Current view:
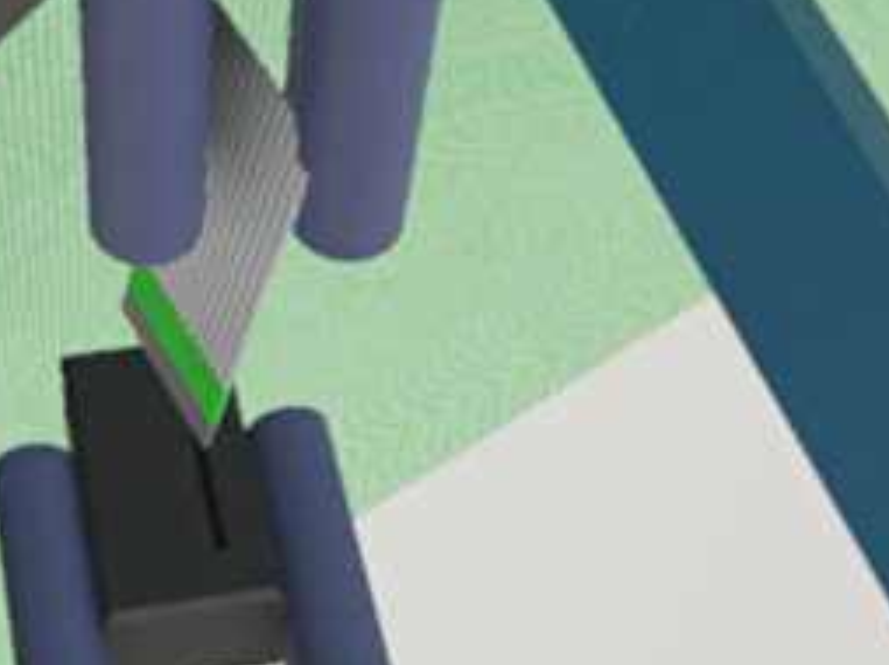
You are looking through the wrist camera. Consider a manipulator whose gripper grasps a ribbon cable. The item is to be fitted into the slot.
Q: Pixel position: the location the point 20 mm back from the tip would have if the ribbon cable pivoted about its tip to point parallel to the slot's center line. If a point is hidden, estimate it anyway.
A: (162,247)
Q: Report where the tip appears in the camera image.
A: (163,375)
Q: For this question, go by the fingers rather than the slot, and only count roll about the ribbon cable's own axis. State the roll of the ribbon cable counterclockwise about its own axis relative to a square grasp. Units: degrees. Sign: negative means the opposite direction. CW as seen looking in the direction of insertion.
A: 27
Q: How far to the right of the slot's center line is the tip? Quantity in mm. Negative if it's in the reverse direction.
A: -4.4
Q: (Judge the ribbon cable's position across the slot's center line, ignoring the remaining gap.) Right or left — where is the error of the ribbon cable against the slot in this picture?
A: Left
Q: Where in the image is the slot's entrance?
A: (205,475)
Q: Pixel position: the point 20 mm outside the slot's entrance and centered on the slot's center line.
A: (207,368)
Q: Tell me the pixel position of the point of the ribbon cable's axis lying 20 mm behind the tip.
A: (203,254)
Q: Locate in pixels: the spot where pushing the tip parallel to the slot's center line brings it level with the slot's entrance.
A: (164,504)
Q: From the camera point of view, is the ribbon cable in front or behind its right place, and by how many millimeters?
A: In front, 3.7 mm
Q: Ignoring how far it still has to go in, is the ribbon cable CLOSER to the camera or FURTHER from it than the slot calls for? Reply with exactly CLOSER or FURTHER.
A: CLOSER
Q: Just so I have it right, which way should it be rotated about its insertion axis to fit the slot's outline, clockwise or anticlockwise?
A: Clockwise
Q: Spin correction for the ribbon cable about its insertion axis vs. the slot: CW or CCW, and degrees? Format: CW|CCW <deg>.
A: CW 19
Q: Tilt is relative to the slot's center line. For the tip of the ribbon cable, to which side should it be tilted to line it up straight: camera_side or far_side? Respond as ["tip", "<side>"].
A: ["tip", "camera_side"]
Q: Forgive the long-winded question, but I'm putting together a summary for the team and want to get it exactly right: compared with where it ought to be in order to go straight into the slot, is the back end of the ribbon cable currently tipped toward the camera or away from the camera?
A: Toward
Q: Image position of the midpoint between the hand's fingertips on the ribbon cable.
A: (243,175)
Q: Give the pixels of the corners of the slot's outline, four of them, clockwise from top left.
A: (185,408), (196,406), (226,546), (215,548)
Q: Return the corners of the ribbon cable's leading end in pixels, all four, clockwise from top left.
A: (120,308), (125,306), (208,444), (202,446)
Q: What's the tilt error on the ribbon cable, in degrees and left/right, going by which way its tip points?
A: 11° left
